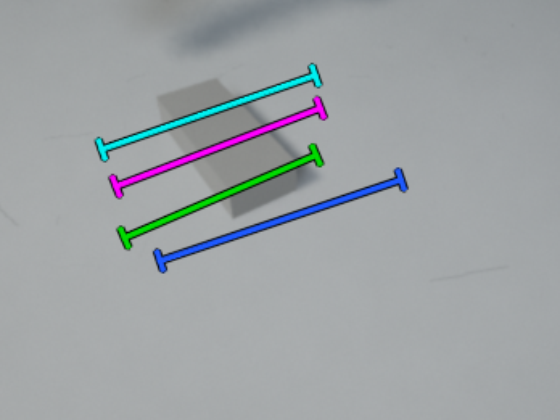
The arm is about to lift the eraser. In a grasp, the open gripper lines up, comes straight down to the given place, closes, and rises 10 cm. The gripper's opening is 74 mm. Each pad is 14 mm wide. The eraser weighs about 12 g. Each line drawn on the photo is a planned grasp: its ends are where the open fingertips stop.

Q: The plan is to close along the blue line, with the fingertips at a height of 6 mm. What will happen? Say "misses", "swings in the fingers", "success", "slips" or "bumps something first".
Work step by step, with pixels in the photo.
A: Open fingertips: (160, 260) and (401, 179)
Way in: clear.
Between the pads: nothing. They close 5 mm to the side of it.
Answer: misses
